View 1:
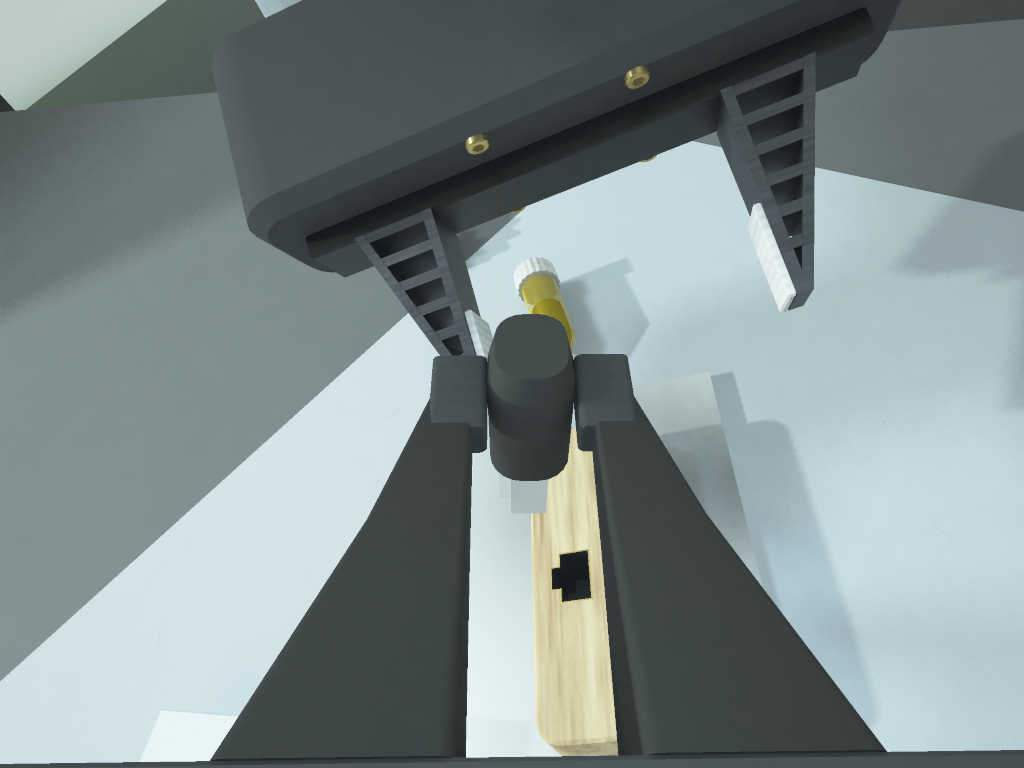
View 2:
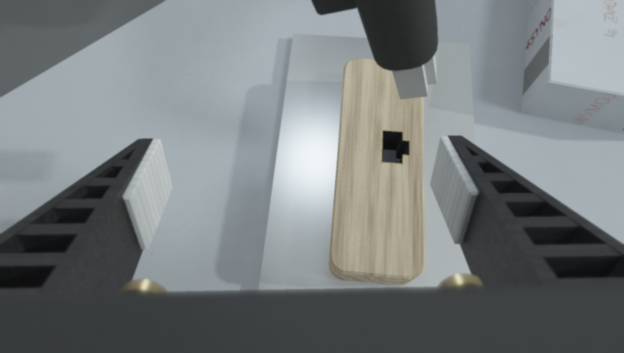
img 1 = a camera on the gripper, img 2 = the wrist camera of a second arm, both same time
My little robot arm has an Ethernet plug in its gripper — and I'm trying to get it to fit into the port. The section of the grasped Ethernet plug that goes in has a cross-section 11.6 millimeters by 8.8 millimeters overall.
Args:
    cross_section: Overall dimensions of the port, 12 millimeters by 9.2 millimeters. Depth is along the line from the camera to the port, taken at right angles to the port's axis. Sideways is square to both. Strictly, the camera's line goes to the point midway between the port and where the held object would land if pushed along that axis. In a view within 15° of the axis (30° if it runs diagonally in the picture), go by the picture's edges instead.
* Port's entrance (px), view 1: (575, 575)
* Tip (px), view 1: (527, 488)
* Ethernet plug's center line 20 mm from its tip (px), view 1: (529, 425)
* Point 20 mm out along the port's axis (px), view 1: (551, 536)
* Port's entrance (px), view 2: (392, 146)
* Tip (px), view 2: (413, 78)
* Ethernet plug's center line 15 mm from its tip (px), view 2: (405, 39)
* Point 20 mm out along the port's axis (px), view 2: (403, 117)
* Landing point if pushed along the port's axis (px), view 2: (389, 147)
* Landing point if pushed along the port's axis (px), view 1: (578, 574)
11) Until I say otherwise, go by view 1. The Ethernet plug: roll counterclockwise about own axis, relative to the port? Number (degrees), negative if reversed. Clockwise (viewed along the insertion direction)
1
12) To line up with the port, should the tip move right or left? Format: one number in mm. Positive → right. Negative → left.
-1
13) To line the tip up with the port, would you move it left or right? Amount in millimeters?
1 mm left
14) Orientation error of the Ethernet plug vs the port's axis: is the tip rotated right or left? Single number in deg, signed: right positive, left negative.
-17
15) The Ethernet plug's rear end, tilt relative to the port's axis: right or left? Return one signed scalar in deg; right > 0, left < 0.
17
